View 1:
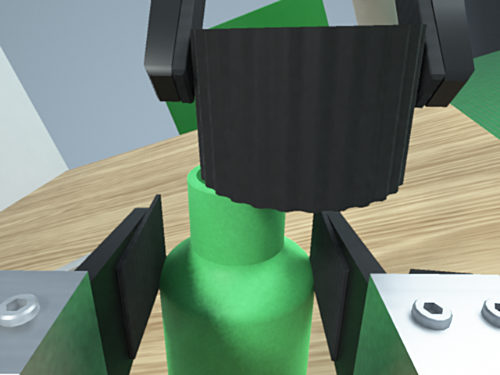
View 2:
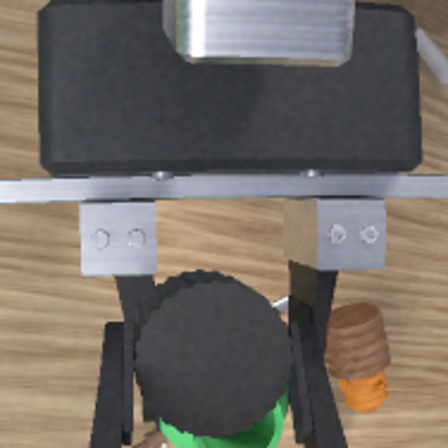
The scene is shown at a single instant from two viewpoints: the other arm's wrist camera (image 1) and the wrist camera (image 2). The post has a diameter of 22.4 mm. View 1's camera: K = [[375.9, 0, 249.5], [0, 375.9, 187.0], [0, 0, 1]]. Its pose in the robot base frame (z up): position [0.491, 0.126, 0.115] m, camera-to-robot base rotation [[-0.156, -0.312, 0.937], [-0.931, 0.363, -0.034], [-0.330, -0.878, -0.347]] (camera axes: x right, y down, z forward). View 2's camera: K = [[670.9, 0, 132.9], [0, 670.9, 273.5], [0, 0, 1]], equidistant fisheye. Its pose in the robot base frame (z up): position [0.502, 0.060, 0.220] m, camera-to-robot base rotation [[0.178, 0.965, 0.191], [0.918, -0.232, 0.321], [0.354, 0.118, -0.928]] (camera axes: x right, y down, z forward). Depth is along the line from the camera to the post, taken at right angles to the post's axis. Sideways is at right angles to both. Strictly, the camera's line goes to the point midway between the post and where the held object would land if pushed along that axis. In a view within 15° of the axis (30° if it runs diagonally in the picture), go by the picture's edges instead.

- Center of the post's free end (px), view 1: [237, 173]
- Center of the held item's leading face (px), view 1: [299, 169]
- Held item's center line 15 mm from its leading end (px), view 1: [302, 67]
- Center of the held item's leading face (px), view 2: [199, 339]
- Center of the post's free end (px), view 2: [238, 426]
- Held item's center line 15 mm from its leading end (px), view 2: [211, 355]
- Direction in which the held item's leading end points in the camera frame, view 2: [-0.05, -0.11, 0.99]
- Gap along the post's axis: 10.1 mm
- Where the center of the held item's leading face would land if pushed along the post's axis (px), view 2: [195, 330]
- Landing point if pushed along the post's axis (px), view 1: [295, 226]

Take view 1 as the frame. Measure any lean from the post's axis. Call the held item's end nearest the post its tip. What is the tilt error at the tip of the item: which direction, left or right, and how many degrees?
Right, 2°

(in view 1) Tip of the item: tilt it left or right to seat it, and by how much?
Left by 2°

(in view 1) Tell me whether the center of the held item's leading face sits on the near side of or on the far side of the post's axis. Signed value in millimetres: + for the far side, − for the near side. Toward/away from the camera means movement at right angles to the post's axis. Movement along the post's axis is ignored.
-23.3

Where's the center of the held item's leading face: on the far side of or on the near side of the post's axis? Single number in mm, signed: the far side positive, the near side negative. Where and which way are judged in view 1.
-23.3

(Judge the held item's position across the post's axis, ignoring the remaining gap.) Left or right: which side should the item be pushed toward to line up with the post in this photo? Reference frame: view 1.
left

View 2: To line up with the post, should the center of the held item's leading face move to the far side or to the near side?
Far side
